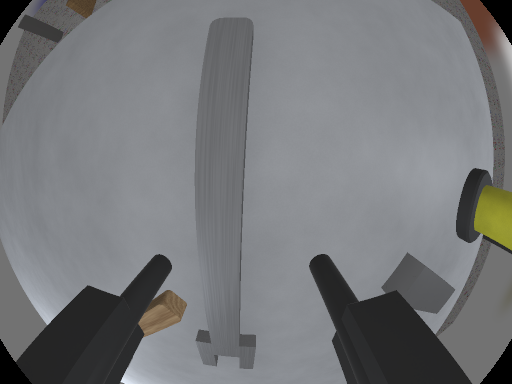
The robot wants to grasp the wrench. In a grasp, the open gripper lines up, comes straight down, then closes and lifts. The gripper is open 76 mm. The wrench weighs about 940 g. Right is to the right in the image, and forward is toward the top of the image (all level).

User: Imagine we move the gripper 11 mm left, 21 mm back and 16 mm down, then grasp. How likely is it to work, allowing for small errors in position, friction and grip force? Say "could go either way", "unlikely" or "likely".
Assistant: likely

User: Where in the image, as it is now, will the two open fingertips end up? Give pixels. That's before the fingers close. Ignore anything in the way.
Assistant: (172, 273) and (282, 276)

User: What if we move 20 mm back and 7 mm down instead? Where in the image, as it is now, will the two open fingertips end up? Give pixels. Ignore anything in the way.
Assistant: (182, 282) and (301, 282)

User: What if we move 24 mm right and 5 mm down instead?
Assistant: (214, 261) and (343, 254)
